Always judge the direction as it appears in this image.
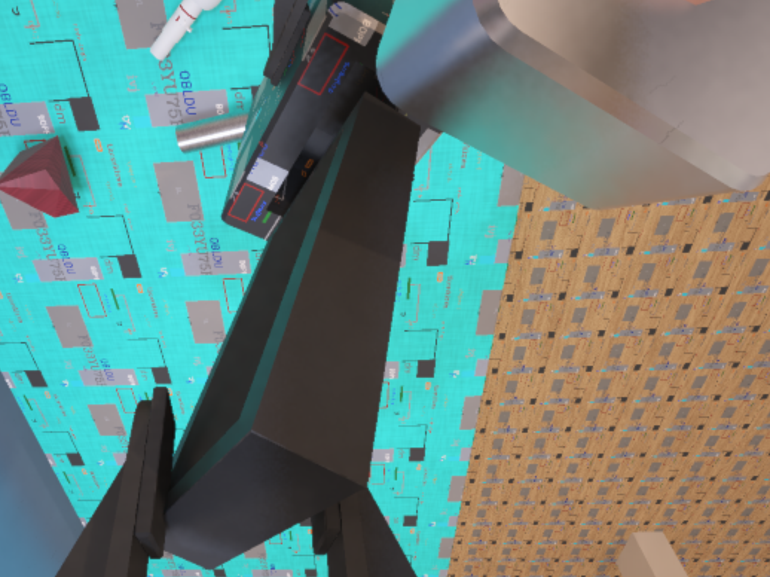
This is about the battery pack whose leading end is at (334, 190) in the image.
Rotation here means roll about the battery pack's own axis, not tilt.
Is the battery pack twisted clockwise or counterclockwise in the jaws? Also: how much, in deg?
Clockwise, 22°

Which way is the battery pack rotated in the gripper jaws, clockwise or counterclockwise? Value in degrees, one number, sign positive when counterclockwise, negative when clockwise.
-22

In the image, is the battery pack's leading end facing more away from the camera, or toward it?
Away
